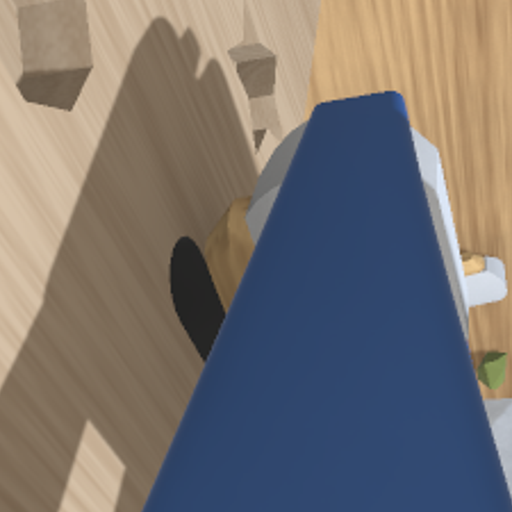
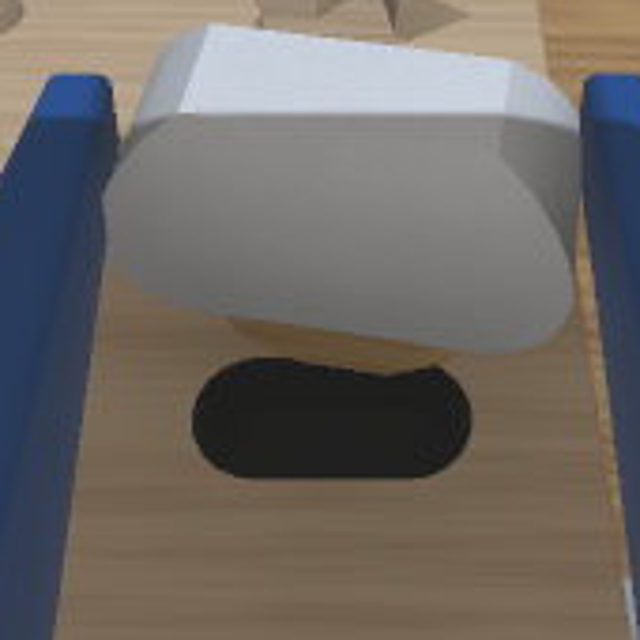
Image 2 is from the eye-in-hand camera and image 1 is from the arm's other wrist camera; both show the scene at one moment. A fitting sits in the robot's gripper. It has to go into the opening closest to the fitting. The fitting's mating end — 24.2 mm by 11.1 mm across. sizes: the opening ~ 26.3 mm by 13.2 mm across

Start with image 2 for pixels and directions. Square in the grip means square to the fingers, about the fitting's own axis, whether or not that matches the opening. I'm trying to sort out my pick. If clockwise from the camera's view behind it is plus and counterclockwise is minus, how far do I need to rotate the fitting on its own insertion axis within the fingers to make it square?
-10°
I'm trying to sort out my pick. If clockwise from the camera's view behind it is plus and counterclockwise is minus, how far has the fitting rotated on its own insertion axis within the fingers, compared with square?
10°
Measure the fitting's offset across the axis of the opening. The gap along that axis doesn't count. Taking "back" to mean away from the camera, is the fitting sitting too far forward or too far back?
too far back
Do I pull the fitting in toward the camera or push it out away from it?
Pull it in toward the camera, 8 mm.
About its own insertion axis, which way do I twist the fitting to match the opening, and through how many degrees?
Counterclockwise, through 10 degrees.
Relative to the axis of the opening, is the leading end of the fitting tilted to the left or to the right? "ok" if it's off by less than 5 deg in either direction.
ok
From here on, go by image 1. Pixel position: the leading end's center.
[221, 275]
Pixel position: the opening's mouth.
[207, 314]
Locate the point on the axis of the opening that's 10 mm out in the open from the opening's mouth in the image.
[275, 305]
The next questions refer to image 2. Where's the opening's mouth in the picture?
[332, 416]
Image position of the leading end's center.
[347, 340]
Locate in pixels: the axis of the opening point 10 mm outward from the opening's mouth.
[331, 352]
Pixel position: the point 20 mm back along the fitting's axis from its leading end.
[347, 206]
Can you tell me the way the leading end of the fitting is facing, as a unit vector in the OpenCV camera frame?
[0.00, 0.76, 0.65]
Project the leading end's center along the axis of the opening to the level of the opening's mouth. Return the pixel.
[347, 341]
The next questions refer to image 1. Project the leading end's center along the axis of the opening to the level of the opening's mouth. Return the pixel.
[220, 276]
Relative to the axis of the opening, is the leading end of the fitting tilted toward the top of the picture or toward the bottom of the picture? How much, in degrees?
0 deg
